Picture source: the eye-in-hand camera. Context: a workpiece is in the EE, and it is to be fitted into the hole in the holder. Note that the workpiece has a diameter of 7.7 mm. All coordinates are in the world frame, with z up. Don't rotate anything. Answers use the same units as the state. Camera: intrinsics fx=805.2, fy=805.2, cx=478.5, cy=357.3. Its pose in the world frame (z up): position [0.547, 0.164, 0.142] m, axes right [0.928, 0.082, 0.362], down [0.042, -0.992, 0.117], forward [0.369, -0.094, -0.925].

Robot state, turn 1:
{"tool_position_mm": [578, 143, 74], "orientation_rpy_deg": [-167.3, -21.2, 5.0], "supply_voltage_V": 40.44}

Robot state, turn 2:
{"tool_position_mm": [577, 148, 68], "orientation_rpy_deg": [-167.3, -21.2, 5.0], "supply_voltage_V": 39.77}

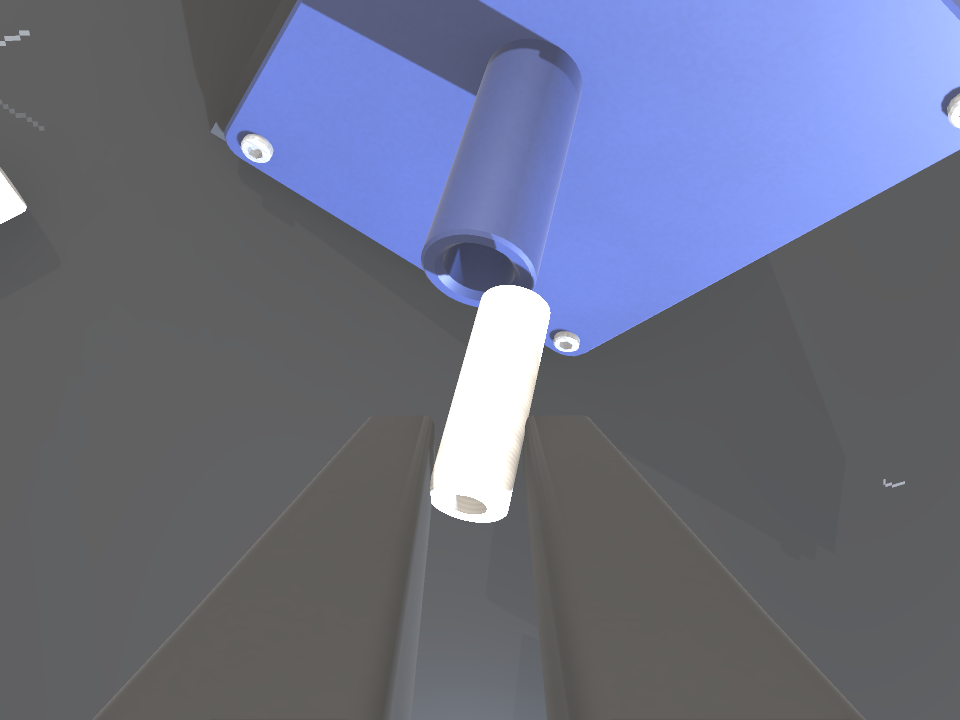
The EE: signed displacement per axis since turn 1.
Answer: [-1, 5, -6]
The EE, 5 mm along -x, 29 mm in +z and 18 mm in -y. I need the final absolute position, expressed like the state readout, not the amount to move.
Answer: [572, 130, 97]
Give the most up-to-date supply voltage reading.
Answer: 39.77 V
